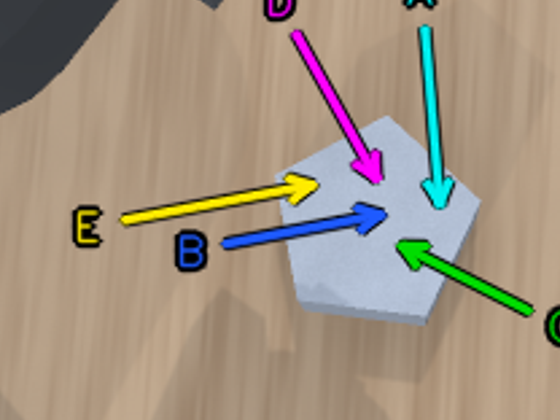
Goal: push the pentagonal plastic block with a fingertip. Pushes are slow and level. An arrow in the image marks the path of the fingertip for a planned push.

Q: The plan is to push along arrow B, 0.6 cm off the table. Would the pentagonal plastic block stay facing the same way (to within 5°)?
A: No.
